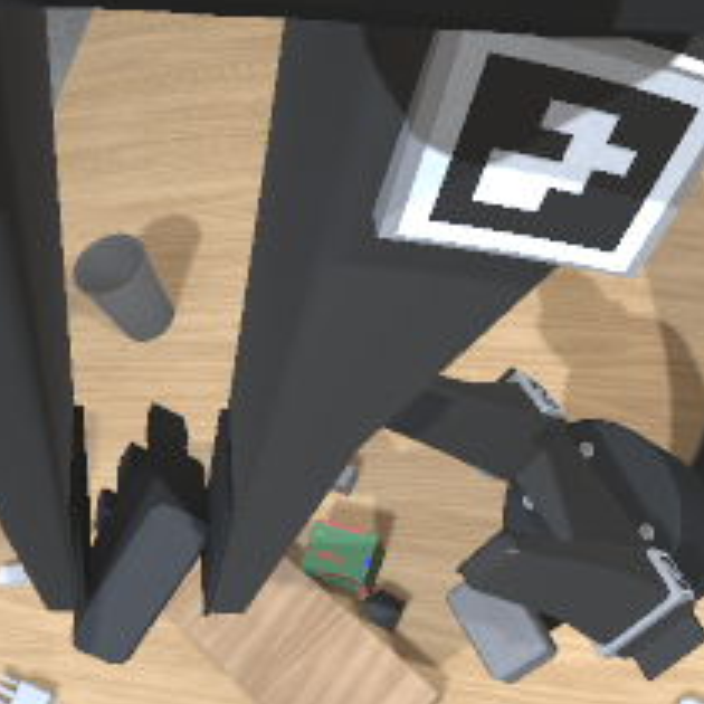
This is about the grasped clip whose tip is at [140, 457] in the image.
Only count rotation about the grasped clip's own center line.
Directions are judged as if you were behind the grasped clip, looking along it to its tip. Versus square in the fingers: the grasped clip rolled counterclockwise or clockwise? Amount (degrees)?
clockwise, 27 deg
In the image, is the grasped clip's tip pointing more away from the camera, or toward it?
away
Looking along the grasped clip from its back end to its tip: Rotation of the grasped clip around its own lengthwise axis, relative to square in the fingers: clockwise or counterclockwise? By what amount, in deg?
clockwise, 27 deg
